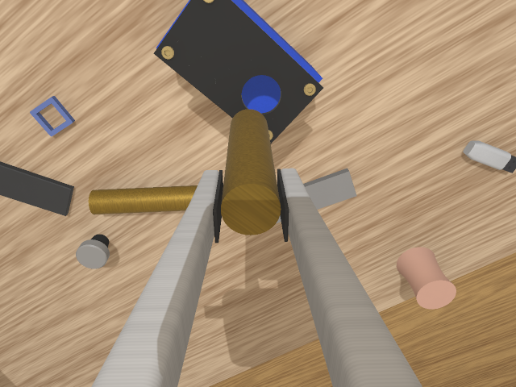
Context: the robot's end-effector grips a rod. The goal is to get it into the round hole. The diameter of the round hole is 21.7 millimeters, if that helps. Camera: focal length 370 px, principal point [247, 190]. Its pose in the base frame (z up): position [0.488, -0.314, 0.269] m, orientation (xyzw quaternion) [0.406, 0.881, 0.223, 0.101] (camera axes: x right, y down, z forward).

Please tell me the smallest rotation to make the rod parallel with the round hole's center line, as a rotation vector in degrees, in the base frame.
[0, 0, 0]
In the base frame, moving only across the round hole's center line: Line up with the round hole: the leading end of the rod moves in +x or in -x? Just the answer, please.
-x
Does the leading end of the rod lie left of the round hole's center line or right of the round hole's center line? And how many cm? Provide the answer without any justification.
left, 0.80 cm
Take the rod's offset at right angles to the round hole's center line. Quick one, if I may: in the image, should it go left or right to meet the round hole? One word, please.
right
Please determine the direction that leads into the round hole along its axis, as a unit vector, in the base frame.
[0.00, 0.00, -1.00]
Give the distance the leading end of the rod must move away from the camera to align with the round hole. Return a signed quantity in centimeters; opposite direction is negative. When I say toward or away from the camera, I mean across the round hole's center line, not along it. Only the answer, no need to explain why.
-1.36
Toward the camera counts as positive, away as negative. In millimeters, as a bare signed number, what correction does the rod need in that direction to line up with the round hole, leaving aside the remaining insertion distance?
13.6
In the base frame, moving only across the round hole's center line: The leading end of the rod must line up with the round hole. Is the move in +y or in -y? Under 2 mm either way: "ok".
-y
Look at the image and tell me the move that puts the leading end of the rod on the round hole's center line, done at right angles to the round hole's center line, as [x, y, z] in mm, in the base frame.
[-15.2, -4.1, 0.0]
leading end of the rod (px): [248, 127]
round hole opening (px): [261, 95]
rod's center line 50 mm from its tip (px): [249, 166]
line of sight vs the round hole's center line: 14 deg
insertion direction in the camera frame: [0.00, -0.47, 0.88]
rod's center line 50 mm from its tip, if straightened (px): [249, 166]
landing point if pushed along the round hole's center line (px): [248, 120]
